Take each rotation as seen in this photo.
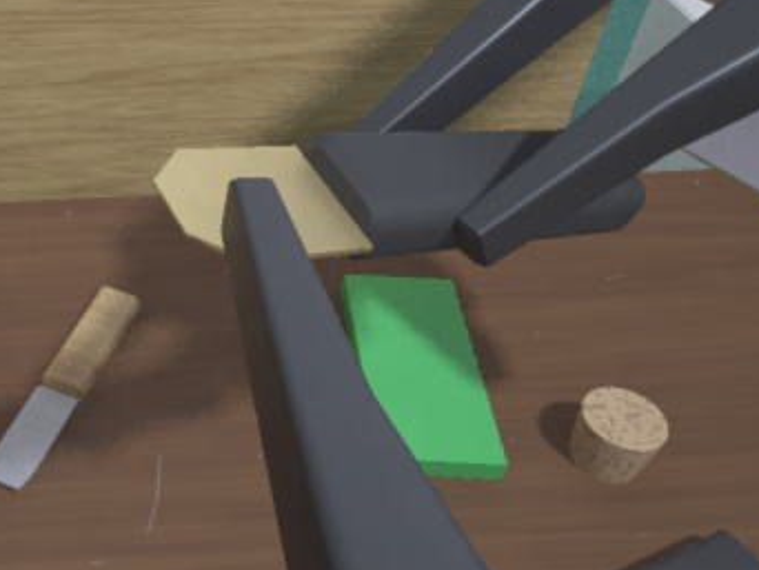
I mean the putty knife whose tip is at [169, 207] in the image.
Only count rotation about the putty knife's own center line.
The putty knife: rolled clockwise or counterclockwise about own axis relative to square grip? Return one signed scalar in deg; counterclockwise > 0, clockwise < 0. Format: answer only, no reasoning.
-11
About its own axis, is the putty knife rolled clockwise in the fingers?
yes
